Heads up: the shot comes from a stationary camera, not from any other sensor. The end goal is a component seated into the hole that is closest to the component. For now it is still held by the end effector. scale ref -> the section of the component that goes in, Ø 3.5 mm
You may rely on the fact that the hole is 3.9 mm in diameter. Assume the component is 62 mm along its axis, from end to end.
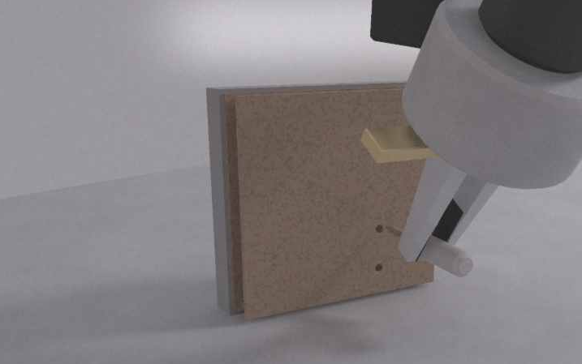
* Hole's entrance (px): (379, 229)
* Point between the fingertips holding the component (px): (422, 252)
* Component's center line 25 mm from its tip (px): (415, 241)
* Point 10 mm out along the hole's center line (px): (391, 233)
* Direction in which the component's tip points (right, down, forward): [-0.48, -0.28, 0.83]
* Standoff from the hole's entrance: 2.9 mm
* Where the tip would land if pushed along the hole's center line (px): (382, 225)
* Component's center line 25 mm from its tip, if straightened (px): (416, 238)
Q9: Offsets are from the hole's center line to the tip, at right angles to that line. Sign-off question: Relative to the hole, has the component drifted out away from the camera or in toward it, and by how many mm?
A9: Out away from the camera, 1.0 mm
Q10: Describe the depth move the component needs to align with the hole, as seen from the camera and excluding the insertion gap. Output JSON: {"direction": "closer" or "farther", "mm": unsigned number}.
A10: {"direction": "closer", "mm": 1.0}
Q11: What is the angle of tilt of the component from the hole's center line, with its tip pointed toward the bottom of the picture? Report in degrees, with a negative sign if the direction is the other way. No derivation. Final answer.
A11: -3.4
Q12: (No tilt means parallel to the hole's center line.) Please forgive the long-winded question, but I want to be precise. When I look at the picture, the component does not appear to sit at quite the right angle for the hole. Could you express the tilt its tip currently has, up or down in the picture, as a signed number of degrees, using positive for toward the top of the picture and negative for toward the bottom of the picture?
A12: +3.4°
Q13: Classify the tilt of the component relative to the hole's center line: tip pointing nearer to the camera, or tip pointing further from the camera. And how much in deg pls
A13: 0.2° further
